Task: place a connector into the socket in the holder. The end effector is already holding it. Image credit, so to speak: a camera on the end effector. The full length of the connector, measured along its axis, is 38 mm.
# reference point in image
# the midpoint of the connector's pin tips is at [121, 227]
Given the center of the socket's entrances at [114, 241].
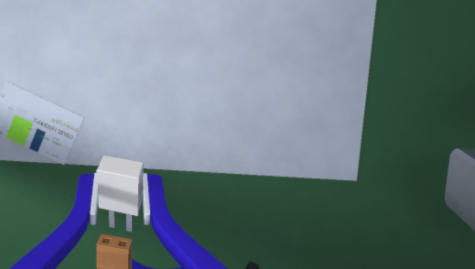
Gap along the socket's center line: 10 mm
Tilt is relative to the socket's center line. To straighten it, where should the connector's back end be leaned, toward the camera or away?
It should be leaned away from the camera.
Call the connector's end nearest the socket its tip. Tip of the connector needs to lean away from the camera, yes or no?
No
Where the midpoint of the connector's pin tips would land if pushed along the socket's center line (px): [121, 246]
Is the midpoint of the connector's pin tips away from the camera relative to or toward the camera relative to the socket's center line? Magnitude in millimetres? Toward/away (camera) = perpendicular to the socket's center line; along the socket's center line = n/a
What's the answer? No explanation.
Toward, 3 mm
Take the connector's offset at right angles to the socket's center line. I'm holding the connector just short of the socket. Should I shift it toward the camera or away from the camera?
I should shift it away from the camera.
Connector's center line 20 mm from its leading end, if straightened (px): [121, 187]
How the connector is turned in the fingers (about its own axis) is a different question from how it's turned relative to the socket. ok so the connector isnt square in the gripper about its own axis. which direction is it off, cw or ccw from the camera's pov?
cw
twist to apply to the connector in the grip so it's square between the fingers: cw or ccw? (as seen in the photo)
ccw
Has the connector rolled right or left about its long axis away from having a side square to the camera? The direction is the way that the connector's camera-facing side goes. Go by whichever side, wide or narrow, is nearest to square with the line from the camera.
Left
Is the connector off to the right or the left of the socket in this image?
The right
